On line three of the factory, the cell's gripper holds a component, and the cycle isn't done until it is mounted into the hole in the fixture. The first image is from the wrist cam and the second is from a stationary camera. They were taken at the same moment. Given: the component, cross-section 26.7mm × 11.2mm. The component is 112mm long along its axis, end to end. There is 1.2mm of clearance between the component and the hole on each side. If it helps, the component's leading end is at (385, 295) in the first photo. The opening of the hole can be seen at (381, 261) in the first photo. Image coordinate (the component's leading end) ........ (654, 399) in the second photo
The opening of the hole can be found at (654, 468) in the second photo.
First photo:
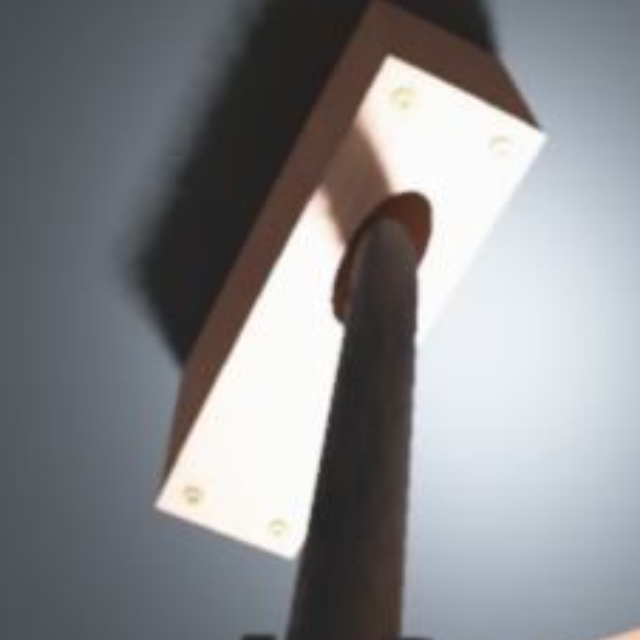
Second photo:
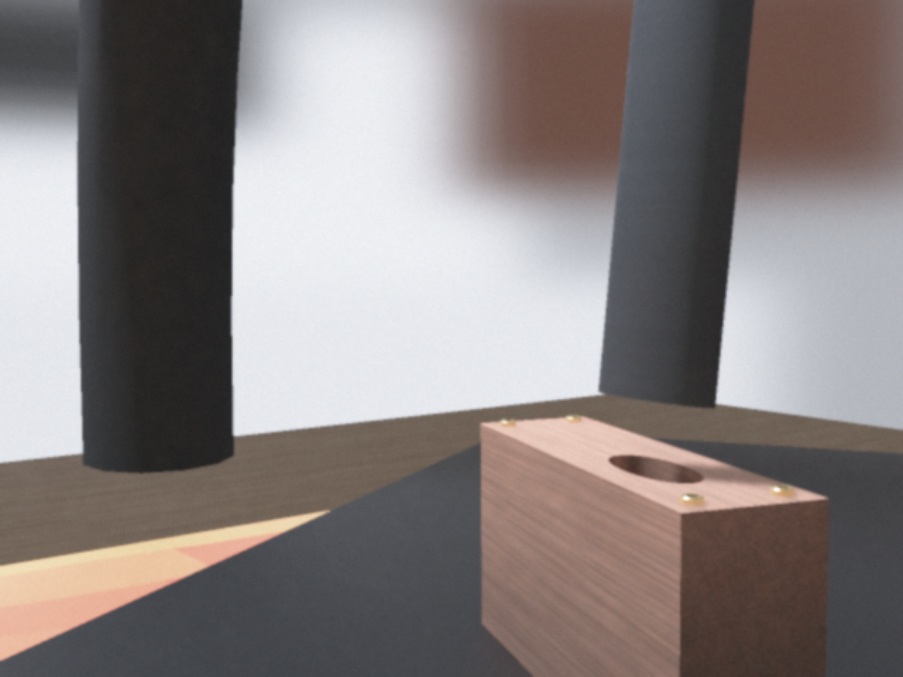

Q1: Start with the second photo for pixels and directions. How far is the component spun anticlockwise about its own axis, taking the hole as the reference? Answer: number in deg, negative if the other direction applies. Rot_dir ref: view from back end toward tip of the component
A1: 26
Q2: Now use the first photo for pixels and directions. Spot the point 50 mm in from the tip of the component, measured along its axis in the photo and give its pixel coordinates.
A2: (367, 450)
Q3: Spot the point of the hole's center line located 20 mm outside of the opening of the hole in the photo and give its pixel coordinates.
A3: (387, 311)
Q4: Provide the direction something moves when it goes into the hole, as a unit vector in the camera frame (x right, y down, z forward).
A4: [-0.03, -0.62, 0.79]
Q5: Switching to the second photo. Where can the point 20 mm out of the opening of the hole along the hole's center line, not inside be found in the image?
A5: (654, 368)
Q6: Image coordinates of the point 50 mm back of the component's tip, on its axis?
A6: (678, 147)
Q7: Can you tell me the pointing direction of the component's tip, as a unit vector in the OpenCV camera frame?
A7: [-0.09, 1.00, 0.03]
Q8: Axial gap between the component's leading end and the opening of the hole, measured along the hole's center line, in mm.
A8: 13.8 mm
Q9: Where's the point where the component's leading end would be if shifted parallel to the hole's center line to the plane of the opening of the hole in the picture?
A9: (653, 468)
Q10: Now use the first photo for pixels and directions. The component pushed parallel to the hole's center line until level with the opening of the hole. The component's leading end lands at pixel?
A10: (381, 261)
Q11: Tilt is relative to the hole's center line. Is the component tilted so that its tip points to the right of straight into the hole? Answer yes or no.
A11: yes
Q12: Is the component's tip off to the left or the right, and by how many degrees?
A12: The right, 5°
